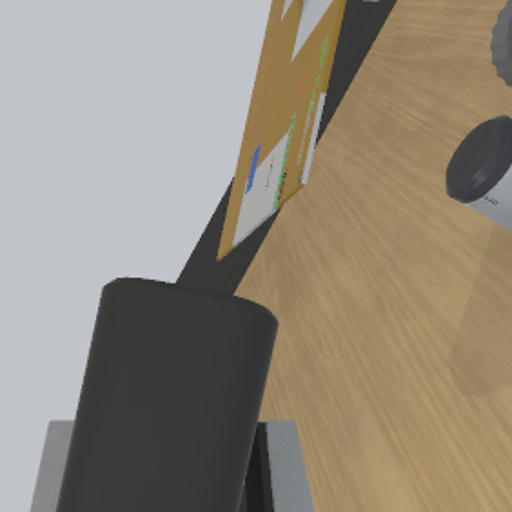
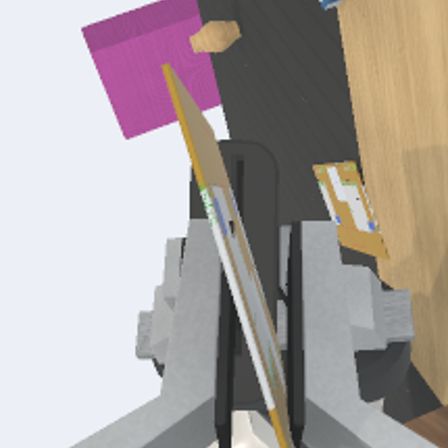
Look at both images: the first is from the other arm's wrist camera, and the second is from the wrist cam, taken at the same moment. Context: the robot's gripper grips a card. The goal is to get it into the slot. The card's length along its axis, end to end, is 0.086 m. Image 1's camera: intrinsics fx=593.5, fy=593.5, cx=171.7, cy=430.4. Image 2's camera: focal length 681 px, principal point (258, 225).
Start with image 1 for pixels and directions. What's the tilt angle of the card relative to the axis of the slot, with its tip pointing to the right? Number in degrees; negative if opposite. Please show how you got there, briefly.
Tip at (251, 231)
30 mm back along its center line: (283, 83)
If it were straight, that would be at (283, 83)
The difference has a component of 0.0 px to the right
At about 5.0 px/mm, that's 0.0 / 5.0 = 0.0 mm
Its tail end leans asin(0.0 / 30) = 0° that way
=> 0

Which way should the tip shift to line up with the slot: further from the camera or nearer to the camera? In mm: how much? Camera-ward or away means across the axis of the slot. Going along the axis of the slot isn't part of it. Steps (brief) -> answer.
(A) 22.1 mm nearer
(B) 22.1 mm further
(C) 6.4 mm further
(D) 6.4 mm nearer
Tip at (251, 231), slot at (214, 339)
Gap along the axis ≈ 23.7 mm
Pushed straight in, it lands at (226, 346)
Its miss has a component of 4.5 px further from the camera
Scale that way ≈ 0.7 px/mm
Offset = 4.5 / 0.7 = 6.4 mm
=> D

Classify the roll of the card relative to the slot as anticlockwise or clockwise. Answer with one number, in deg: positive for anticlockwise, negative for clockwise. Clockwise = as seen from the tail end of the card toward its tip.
18

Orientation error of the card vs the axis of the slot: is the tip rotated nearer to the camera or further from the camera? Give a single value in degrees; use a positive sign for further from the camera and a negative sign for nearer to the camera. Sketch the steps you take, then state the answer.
Tip at (251, 231)
30 mm back along its center line: (283, 83)
If it were straight, that would be at (283, 83)
The difference has a component of 0.0 px nearer to the camera
At about 2.92 px/mm, that's 0.0 / 2.92 = 0.0 mm
Its tail end leans asin(0.0 / 30) = 0° that way
=> 0

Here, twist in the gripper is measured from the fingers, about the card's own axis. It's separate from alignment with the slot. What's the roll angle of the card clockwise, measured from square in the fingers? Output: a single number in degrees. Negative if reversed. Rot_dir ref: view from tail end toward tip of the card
-18
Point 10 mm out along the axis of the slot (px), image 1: (225, 287)
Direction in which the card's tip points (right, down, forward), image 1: [-0.21, 0.98, 0.02]
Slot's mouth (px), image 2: (237, 256)
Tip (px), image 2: (244, 237)
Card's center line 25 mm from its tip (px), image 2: (243, 246)
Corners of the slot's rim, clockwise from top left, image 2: (233, 154), (243, 154), (241, 355), (231, 355)
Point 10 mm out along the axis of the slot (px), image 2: (236, 259)
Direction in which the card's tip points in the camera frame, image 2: [-0.01, -0.05, 1.00]
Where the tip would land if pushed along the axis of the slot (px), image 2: (245, 231)

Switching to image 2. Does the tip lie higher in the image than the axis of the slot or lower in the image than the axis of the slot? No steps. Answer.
Higher

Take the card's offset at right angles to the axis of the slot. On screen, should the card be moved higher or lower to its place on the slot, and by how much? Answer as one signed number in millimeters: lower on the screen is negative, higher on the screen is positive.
-6.7 mm
